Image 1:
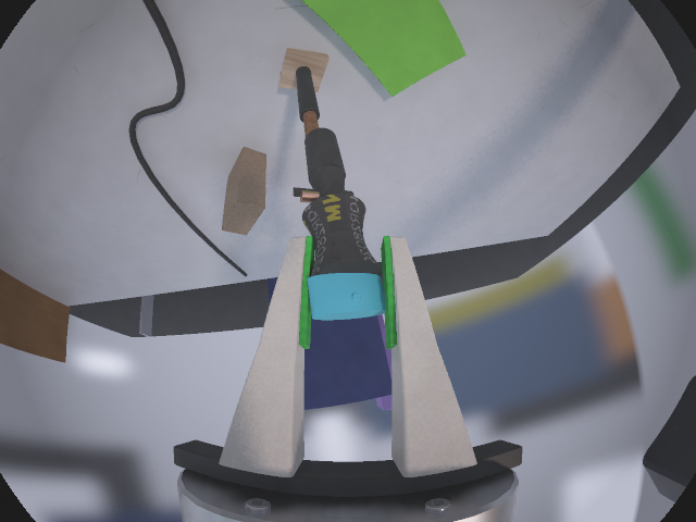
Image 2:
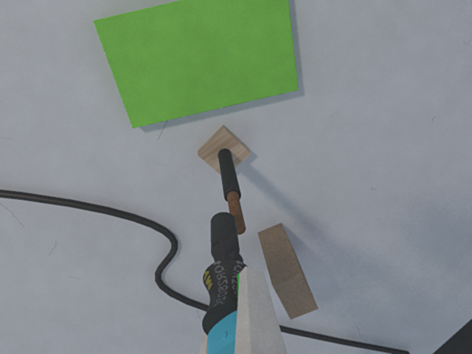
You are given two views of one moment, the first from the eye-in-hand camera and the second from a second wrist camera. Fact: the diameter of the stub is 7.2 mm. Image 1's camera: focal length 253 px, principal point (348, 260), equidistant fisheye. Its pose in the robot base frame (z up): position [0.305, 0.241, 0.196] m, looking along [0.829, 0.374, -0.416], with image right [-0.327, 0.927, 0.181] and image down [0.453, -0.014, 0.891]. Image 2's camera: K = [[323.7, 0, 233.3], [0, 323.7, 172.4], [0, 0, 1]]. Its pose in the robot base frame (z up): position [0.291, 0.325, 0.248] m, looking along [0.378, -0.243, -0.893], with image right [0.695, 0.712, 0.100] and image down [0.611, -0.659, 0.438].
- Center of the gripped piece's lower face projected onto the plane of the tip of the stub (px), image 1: (319, 136)
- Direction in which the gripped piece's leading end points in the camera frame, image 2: [-0.07, -0.43, 0.90]
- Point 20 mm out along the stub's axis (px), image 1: (321, 189)
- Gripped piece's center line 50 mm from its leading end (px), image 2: (229, 301)
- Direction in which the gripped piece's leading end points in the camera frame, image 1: [-0.17, -0.88, 0.44]
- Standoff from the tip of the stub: 2.8 mm
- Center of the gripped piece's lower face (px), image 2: (223, 222)
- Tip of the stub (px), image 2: (239, 229)

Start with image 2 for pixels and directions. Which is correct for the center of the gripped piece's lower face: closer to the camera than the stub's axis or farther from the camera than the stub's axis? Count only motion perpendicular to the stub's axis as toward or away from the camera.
Closer

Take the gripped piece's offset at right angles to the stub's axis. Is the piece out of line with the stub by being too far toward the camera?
Yes
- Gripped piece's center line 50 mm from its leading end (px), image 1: (340, 248)
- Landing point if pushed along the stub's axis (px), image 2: (222, 219)
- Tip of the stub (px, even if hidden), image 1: (316, 156)
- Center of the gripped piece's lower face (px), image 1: (320, 140)

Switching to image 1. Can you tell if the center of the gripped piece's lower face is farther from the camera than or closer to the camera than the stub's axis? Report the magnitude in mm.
Closer, 10.4 mm
